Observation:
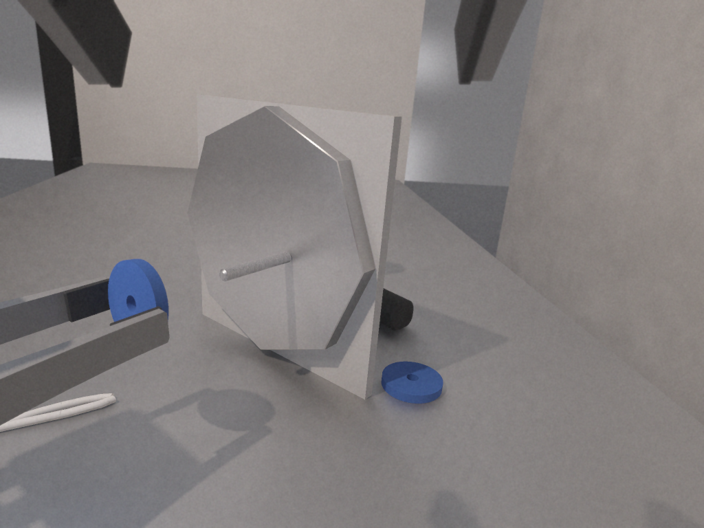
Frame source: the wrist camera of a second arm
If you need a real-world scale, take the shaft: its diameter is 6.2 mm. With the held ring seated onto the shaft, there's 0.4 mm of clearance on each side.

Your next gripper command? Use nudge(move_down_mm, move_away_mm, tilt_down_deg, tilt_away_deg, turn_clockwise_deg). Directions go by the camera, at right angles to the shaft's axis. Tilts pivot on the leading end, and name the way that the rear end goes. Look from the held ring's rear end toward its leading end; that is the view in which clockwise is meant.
nudge(-1.1, -0.5, 4, 4, 0)
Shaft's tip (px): [221, 275]
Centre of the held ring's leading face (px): [143, 301]
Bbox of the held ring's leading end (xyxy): [120, 258, 169, 342]
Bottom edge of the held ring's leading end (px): [153, 342]
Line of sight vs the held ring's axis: 60.3°
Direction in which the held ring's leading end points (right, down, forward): [0.58, -0.13, 0.80]
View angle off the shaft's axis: 55.3°
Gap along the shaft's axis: 0.0400 m
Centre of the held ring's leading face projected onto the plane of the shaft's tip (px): [222, 278]
